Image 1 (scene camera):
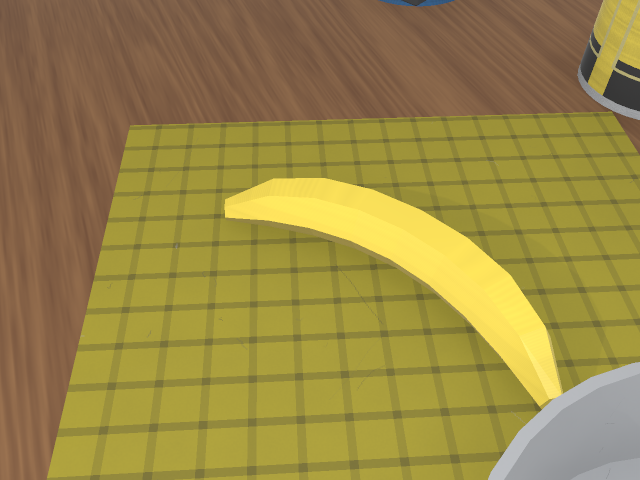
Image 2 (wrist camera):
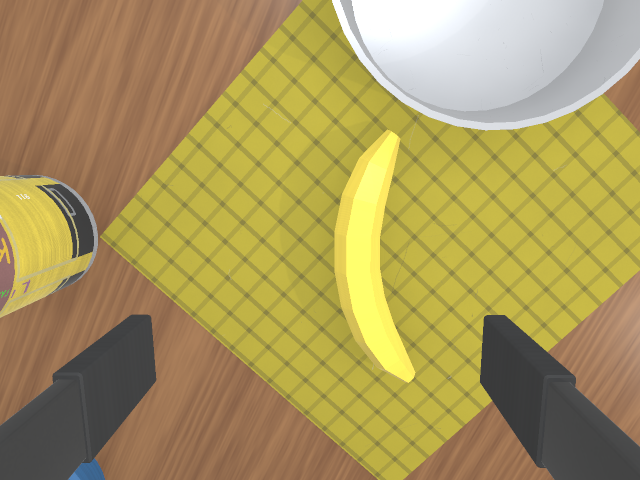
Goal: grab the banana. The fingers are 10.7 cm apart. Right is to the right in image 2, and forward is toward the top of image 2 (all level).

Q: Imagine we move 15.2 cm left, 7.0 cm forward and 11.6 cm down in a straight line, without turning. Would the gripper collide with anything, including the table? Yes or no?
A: Yes
